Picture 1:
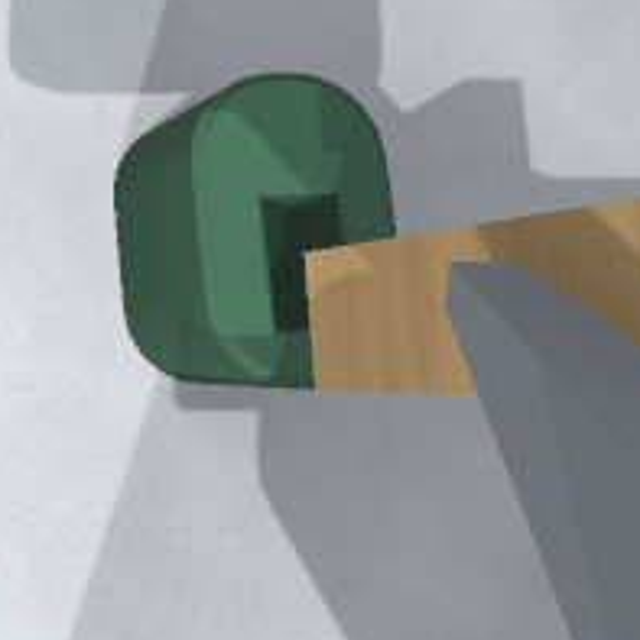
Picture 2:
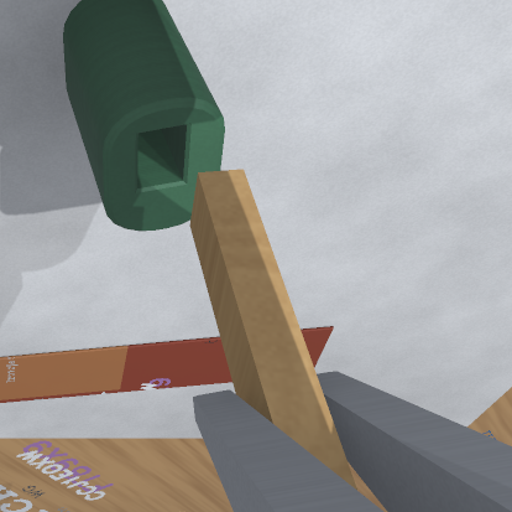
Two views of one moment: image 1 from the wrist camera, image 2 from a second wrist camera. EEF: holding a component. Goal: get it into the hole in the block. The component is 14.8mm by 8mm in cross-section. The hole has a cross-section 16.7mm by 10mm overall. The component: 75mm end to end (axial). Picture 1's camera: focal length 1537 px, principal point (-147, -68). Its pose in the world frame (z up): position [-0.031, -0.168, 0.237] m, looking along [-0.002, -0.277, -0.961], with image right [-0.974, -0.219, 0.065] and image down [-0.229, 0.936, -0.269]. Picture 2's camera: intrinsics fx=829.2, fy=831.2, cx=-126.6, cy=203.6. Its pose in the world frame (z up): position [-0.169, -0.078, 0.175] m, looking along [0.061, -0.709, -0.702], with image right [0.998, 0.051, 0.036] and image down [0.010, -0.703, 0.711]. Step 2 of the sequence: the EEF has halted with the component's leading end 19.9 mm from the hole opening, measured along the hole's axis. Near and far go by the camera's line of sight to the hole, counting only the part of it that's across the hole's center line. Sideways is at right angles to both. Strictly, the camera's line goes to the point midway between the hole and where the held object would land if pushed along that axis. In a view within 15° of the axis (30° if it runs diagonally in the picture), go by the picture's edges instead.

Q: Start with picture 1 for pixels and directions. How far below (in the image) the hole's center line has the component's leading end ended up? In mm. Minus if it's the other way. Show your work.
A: Tip at (342, 320), hole at (309, 260)
Gap along the axis ≈ 19.9 mm
Pushed straight in, it lands at (282, 324)
Its miss has a component of 60.1 px toward the bottom of the picture
Scale that way ≈ 8.32 px/mm
Offset = 60.1 / 8.32 = 7.2 mm
Final answer: 7.2
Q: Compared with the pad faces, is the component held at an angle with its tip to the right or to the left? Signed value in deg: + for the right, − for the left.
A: -9
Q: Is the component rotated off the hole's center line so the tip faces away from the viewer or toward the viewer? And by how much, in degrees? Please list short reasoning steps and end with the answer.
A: If it were straight, the component would be seen about 21° from end-on
It's seen about 26° from end-on
Its rear end leans 26 - 21 = 5° away from the viewer, so its tip points toward the viewer
Final answer: 5° toward
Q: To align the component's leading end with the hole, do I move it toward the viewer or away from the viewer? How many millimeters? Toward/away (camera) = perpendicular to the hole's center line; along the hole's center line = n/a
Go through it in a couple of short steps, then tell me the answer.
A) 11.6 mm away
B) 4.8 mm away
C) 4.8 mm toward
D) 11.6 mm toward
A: Picture 1: tip at (342, 320), hole at (309, 260)
Picture 2: tip at (215, 197), hole at (162, 159)
Let g be the gap along the axis, d the offset away from picture 1's camera, and s the offset downward in picture 1
s ≈ 7.2 mm
In picture 1 it looks 2.0 mm out along the axis: 0.35 g + 0.94 d - 0.05 s = 2.0
In picture 2 it looks 10.3 mm out along the axis: 0.73 g - 0.15 d - 0.67 s = 10.3
Solving: g = 19.7 mm, d = -4.8 mm
Final answer: B
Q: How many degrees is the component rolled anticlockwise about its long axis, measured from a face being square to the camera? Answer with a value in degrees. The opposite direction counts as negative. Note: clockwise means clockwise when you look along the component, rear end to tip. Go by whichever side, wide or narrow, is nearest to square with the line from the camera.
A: -4
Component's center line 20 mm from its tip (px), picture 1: (436, 314)
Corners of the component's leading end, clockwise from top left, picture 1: (303, 252), (370, 253), (382, 389), (314, 389)
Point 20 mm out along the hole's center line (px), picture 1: (371, 249)
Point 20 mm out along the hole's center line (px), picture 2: (190, 227)
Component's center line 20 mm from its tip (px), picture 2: (241, 279)
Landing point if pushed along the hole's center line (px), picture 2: (184, 129)
